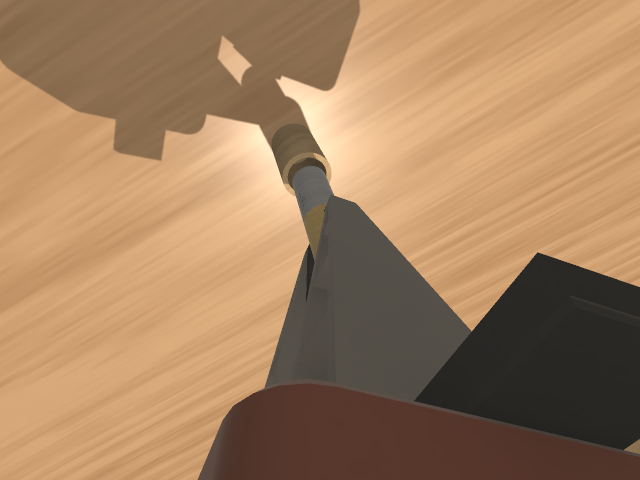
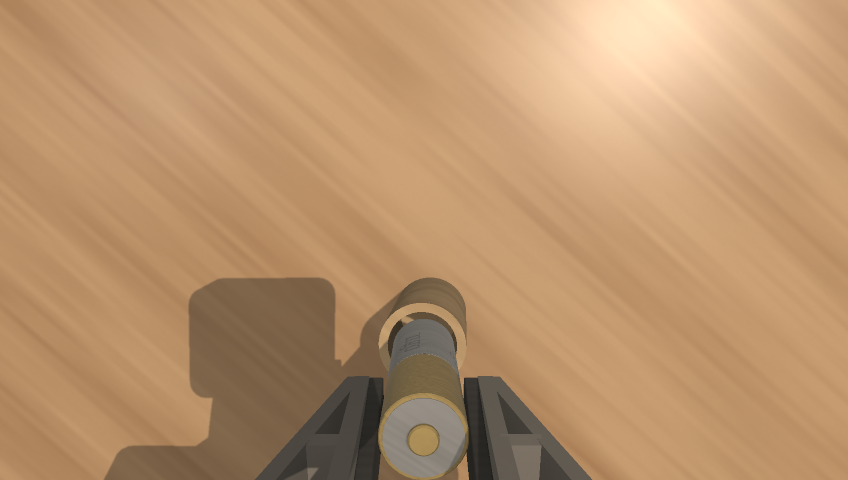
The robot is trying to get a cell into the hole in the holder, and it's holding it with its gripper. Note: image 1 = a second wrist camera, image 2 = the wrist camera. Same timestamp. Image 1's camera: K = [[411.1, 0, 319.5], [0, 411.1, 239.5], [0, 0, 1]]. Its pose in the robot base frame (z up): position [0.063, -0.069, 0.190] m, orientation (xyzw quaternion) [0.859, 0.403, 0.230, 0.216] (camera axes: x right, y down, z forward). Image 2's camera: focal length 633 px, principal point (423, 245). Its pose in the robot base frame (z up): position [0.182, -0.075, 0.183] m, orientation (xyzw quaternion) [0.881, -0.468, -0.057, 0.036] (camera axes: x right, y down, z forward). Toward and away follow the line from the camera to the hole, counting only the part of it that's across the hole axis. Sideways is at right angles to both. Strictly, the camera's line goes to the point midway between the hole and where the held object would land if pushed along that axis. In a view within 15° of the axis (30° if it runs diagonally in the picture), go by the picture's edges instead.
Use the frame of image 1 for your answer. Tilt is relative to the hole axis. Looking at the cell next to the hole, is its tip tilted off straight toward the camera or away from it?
Its tip is tilted off toward the camera.

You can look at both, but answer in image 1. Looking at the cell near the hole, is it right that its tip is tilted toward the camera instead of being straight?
Yes

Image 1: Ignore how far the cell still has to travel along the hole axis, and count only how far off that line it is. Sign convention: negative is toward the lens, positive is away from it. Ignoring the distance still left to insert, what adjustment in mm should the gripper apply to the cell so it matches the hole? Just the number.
-0.7

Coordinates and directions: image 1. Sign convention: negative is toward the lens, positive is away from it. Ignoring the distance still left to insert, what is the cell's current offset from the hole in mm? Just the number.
0.7

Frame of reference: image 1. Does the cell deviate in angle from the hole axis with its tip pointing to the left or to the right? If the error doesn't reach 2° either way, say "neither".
Right

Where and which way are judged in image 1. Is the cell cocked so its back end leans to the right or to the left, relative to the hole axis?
Left
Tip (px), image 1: (309, 180)
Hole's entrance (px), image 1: (307, 176)
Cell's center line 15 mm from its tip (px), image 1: (316, 200)
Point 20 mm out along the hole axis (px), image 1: (317, 198)
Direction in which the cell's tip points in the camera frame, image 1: [-0.20, -0.61, 0.77]
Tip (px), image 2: (423, 348)
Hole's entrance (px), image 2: (422, 346)
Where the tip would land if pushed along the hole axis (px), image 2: (424, 344)
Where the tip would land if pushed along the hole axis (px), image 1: (307, 177)

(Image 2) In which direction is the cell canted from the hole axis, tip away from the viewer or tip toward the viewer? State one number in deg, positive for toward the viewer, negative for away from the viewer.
-1
